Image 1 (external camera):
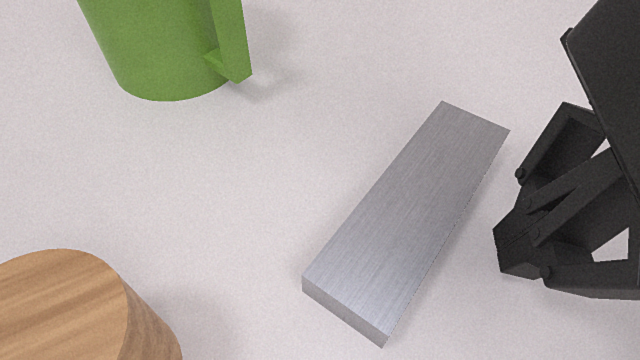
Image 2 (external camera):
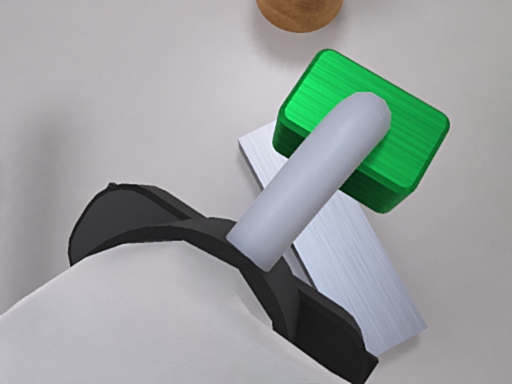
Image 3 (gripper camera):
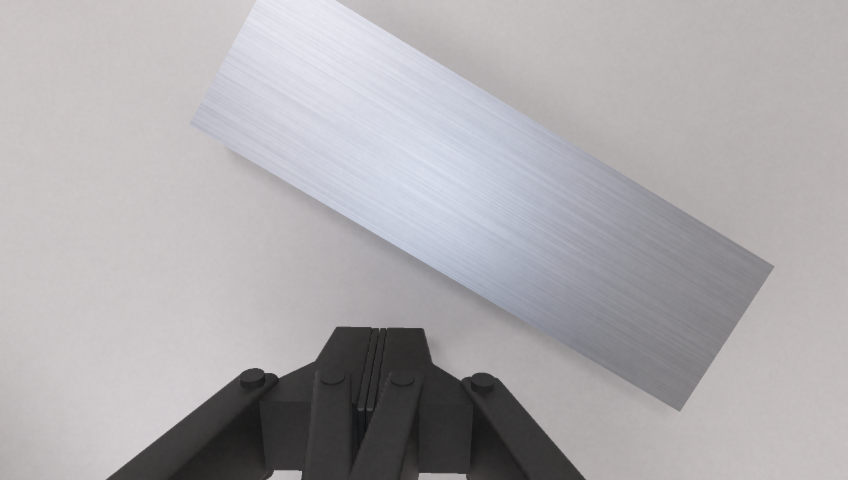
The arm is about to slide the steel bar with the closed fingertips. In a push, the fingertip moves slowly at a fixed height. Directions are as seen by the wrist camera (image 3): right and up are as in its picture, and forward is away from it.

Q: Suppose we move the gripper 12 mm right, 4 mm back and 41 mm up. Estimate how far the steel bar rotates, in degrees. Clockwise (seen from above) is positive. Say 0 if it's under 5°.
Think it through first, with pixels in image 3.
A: The push goes from (380, 356) to (431, 182).
In image 3, it goes mostly up.
The center of mass is at (480, 196).
The push's line passes left of the center of mass.
Pushing up, left of the center of mass, turns it clockwise.
Answer: 11

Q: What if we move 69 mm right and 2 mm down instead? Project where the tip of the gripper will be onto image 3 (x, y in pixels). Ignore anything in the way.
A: (665, 366)
